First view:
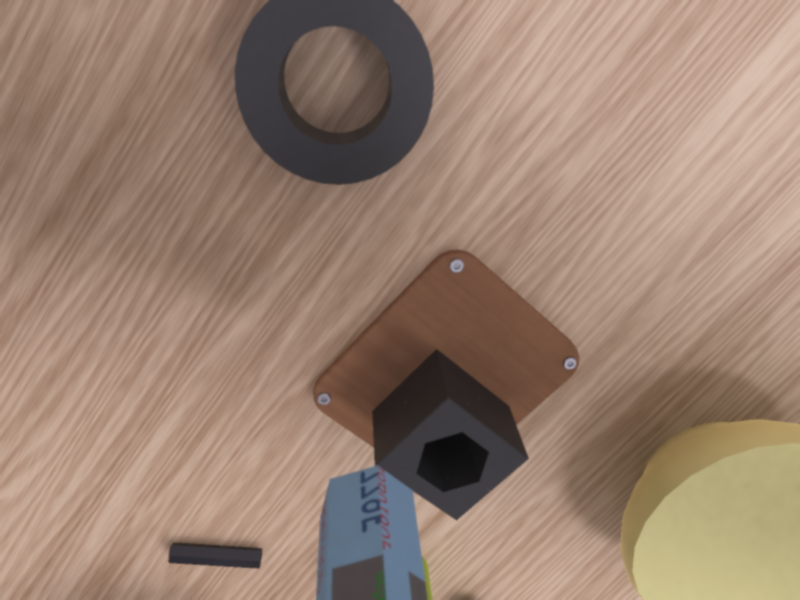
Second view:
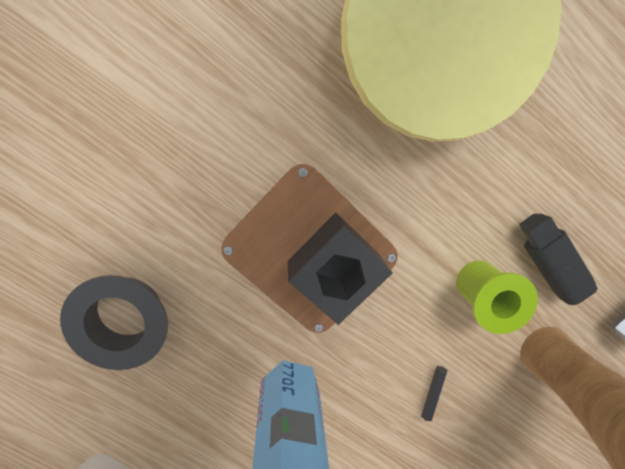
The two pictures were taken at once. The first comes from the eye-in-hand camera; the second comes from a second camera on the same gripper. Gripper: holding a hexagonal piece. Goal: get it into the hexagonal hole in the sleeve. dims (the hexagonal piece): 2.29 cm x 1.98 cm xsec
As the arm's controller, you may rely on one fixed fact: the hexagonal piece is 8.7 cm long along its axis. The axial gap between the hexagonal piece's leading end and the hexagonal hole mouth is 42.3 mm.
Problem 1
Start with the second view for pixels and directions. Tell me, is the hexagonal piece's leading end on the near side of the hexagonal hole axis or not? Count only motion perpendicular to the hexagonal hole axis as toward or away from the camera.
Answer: no
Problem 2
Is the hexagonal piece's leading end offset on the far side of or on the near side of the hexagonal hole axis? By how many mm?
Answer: 22.0 mm to the far side
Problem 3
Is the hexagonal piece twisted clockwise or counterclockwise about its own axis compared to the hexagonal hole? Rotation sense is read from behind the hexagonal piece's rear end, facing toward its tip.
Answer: clockwise
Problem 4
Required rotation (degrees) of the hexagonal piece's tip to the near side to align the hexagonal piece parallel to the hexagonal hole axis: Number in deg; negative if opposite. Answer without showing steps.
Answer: 1
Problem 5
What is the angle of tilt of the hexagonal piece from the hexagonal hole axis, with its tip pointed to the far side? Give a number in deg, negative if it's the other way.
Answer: 1
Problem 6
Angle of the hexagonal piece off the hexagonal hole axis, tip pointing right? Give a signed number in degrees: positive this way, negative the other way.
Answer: 1
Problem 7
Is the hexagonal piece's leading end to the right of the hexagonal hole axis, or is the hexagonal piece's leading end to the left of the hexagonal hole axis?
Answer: left
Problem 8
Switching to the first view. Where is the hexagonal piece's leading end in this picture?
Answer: (366, 503)
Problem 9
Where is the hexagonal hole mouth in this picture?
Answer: (452, 462)
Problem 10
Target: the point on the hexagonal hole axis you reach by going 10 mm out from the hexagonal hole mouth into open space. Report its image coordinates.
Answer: (457, 484)
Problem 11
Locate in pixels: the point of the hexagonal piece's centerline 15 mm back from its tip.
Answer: (368, 552)
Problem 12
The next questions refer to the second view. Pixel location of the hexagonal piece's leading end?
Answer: (290, 386)
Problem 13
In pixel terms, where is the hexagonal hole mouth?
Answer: (341, 277)
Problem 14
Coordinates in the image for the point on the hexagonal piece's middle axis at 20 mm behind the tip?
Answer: (291, 422)
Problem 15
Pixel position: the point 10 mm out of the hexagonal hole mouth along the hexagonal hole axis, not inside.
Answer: (344, 286)
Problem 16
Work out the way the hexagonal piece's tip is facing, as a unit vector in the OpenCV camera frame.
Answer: [-0.06, -0.26, 0.96]
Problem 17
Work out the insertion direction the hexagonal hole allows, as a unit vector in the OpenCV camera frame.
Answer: [-0.07, -0.27, 0.96]
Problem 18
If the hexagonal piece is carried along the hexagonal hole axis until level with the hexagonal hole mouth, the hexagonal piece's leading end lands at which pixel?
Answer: (288, 331)
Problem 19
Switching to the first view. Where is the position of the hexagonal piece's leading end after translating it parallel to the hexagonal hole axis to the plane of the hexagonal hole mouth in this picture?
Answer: (363, 402)
